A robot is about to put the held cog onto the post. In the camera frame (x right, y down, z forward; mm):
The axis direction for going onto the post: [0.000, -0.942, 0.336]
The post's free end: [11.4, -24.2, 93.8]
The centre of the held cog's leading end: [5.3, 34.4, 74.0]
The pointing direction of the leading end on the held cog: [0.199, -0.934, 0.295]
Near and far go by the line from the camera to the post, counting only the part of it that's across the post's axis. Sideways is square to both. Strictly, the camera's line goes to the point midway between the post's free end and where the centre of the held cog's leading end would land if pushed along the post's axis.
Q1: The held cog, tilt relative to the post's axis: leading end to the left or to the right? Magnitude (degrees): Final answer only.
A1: 12 degrees right
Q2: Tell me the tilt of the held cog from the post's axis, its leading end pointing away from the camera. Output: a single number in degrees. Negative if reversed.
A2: -1
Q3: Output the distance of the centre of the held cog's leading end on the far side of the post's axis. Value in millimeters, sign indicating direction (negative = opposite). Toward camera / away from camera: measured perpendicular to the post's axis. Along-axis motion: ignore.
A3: 0.4
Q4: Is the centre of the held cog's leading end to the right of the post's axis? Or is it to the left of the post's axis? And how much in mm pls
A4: 6.2 mm left
